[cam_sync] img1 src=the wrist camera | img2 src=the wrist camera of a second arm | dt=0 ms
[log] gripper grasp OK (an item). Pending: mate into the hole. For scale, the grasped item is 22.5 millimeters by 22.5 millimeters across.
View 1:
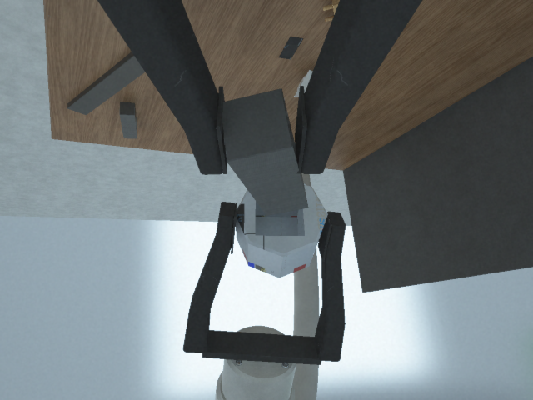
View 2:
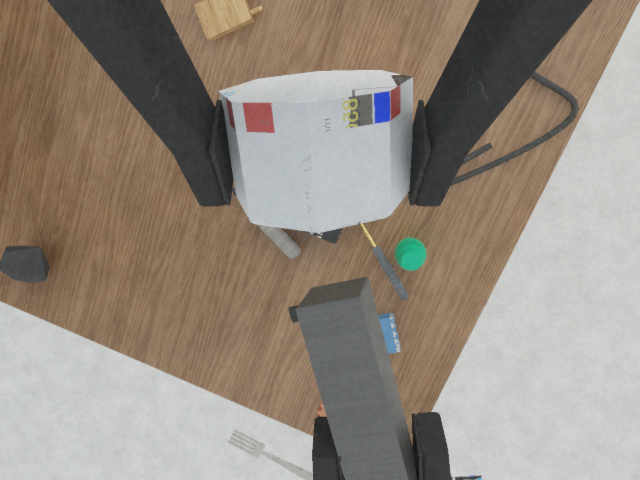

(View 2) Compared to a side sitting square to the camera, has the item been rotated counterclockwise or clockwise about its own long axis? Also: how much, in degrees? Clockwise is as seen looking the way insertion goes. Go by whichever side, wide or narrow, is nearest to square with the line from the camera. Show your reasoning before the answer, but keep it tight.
Across its tip, its midline runs from (303, 297) to (364, 285)
Square to the camera, that would run from (302, 300) to (364, 283)
So it's rolled about 16° counterclockwise
=> counterclockwise, 16 degrees
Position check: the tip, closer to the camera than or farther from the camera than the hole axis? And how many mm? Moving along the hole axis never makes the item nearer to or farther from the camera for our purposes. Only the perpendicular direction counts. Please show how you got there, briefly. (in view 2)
View 2: tip at (333, 291), hole at (327, 197)
View 1: tip at (284, 192), hole at (279, 214)
Let g be the gap along the axis, d the offset away from view 2's camera, and s the offset to the right in view 2
s ≈ -0.4 mm
In view 2 it looks 33.1 mm out along the axis: 0.93 g - 0.37 d = 33.1
In view 1 it looks 12.1 mm out along the axis: 0.5 g + 0.86 d - 0.07 s = 12.1
Solving: g = 33.4 mm, d = -5.4 mm
=> closer, 5.4 mm
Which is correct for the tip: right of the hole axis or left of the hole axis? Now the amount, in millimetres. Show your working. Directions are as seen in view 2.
Tip at (333, 291), hole at (327, 197)
Gap along the axis ≈ 33.4 mm
Pushed straight in, it lands at (326, 203)
Its miss has a component of 1.3 px left
Scale that way ≈ 3.08 px/mm
Offset = 1.3 / 3.08 = 0.4 mm
=> left, 0.4 mm
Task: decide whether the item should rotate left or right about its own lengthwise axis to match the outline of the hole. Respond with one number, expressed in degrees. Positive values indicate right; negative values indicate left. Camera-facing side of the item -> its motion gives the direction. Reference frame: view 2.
+7
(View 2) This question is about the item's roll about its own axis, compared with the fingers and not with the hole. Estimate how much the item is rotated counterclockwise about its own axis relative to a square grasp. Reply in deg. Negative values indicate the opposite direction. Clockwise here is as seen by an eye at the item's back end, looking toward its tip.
+8
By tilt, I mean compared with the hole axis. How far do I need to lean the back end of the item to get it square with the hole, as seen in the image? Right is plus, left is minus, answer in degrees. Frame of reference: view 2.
-11°
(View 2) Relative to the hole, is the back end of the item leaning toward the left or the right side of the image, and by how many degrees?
Toward the right side, 11 degrees
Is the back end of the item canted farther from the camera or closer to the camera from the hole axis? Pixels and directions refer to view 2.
closer
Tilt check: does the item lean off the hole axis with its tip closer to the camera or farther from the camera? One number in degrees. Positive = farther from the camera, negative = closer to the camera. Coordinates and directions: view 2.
+17
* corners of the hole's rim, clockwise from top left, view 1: (255, 193), (301, 194), (304, 235), (255, 235)
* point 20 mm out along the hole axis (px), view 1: (281, 196)
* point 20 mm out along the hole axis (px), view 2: (331, 250)
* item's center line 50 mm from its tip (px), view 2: (368, 418)
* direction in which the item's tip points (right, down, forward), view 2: [-0.26, -0.95, -0.16]
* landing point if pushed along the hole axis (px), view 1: (279, 221)
